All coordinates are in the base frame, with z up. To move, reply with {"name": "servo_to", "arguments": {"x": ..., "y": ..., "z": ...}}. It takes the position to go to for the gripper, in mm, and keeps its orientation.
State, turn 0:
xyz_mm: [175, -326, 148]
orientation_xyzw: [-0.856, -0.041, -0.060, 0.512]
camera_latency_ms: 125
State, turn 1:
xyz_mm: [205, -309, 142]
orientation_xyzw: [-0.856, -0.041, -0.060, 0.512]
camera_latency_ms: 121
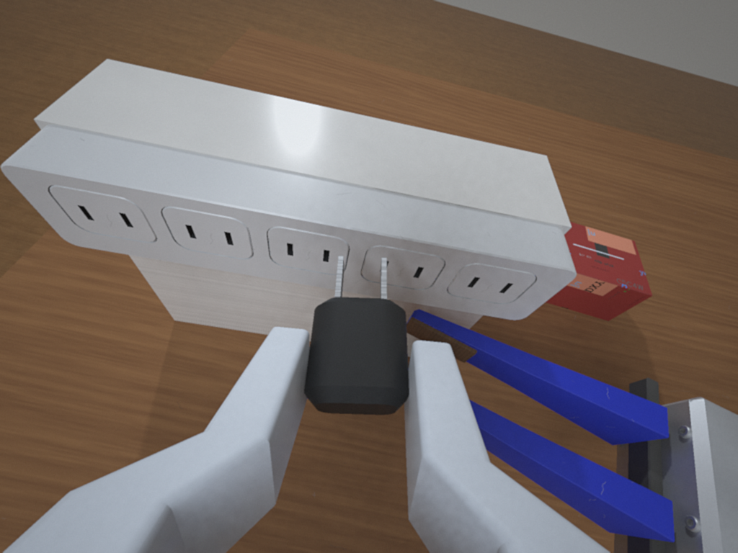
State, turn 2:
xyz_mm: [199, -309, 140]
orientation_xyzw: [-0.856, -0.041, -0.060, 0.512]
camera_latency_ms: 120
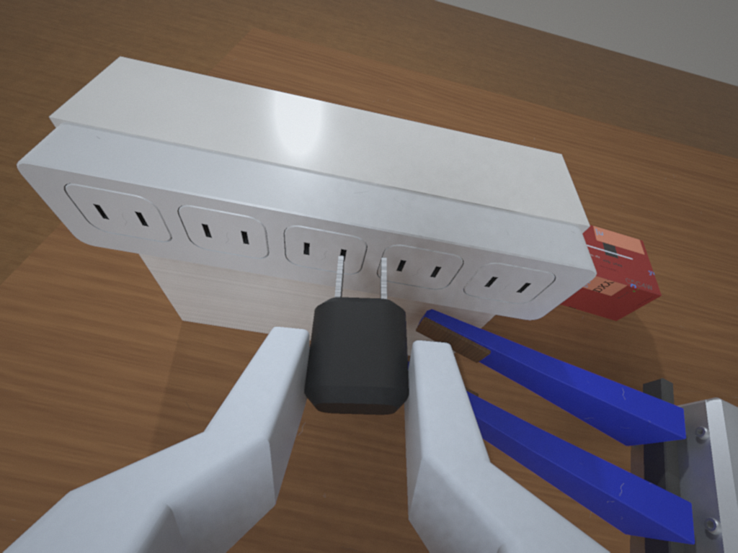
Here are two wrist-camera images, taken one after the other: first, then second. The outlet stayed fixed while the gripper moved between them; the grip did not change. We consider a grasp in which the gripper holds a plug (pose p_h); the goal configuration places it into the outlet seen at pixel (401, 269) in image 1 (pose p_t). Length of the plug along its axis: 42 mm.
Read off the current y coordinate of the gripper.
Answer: -309
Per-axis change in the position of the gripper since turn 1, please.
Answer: [-6, 0, -2]
